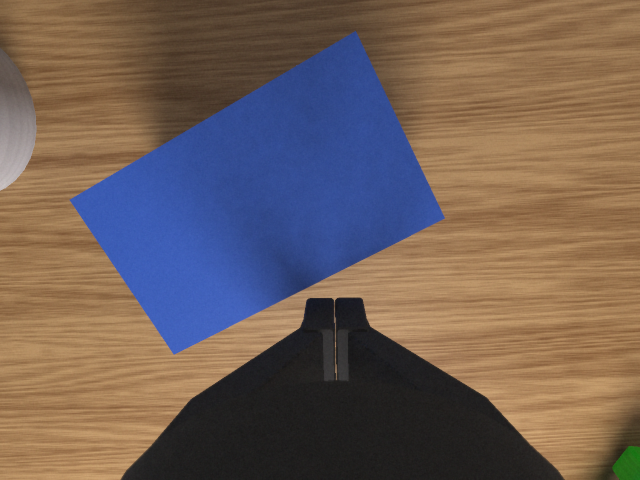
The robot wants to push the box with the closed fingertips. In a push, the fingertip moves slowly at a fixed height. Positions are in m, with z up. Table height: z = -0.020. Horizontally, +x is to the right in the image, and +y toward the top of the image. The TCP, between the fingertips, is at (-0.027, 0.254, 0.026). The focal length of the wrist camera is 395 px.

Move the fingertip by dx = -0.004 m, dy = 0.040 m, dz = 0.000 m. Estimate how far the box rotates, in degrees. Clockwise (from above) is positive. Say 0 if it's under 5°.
-21

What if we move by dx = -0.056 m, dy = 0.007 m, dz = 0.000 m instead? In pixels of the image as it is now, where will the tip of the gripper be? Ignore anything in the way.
(165, 303)

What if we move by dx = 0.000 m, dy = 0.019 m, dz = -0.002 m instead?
(335, 266)

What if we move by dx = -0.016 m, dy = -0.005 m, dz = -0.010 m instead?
(288, 322)
